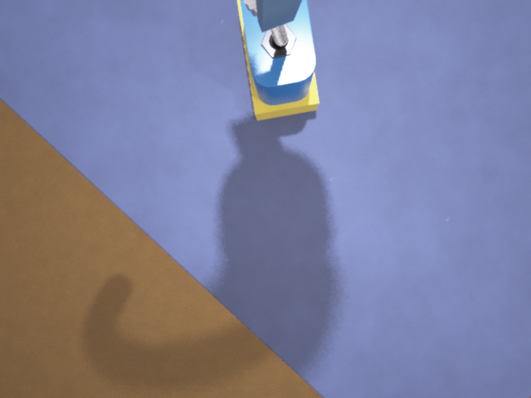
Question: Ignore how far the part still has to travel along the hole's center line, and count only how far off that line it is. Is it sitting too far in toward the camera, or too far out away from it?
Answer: Too far in toward the camera
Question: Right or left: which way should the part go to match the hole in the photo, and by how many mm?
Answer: Left, 1.6 mm
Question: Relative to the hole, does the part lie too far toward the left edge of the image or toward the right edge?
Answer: It lies too far toward the right edge.
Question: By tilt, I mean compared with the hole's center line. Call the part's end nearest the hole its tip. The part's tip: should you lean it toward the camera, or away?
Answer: toward
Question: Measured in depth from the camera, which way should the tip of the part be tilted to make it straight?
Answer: Toward the camera
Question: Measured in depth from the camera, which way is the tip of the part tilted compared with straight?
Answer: Away from the camera
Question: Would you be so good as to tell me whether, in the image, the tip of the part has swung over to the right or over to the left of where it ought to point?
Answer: It has swung 7° over to the right.
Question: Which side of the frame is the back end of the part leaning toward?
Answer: Left
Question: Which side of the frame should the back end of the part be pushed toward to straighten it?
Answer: Right
